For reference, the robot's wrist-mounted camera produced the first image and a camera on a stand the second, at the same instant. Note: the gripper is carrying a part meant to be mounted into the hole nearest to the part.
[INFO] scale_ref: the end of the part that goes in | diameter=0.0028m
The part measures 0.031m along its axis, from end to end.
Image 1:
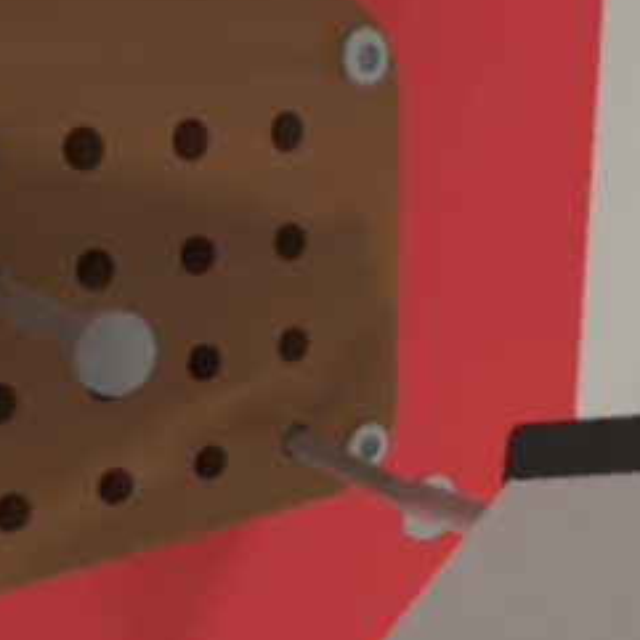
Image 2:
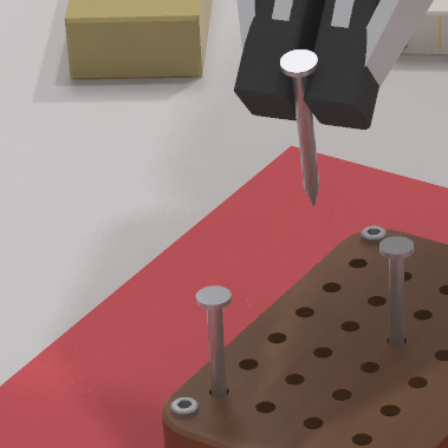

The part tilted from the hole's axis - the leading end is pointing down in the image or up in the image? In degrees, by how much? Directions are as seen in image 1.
Down, 8 degrees
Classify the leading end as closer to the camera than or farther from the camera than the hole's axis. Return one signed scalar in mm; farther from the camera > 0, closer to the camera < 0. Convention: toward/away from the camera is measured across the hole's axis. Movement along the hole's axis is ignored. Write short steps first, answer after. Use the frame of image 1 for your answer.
Image 1: leading end at (370, 485), hole at (106, 382)
Image 2: leading end at (313, 205), hole at (322, 352)
Let g be the gap along the axis, d the offset away from image 1's camera, and s the offset downward in image 1
s ≈ -2.4 mm
In image 1 it looks 19.8 mm out along the axis: 0.55 g + 0.84 d + 0.01 s = 19.8
In image 2 it looks 25.6 mm out along the axis: 0.83 g - 0.22 d + 0.52 s = 25.6
Solving: g = 32.9 mm, d = 2.1 mm
Answer: 2.1
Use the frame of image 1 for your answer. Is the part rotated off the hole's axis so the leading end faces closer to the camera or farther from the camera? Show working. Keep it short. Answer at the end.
If it were straight, the part would be seen about 44° from end-on
It's seen about 51° from end-on
Its back end leans 51 - 44 = 7° farther from the camera, so its leading end points closer to the camera
Answer: Closer
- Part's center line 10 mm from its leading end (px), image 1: (475, 517)
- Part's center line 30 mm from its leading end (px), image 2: (299, 65)
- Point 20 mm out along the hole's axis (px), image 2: (320, 259)
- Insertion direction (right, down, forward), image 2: [0.06, 0.80, 0.60]
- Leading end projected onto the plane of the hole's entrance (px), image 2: (317, 362)
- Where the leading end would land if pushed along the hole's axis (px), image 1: (137, 367)
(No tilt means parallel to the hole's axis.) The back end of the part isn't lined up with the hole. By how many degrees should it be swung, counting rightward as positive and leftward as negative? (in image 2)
+3°
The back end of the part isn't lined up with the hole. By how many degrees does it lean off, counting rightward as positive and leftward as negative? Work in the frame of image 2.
-3°
